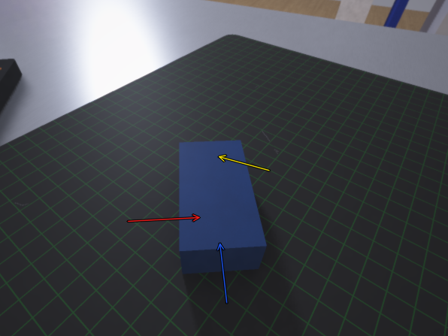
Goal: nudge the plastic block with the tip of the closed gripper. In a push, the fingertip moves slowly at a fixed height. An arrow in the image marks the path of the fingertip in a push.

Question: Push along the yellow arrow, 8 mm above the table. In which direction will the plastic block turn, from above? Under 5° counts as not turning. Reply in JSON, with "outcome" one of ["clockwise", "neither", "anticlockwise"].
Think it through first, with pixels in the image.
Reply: The push goes from [269, 170] to [219, 156].
In the image, it goes mostly left.
The center of mass is at [214, 199]. Projected to the push's height, it's at [214, 204].
The push's line passes above the center of mass.
Pushing left, above the center of mass, turns it counterclockwise.
Answer: {"outcome": "anticlockwise"}
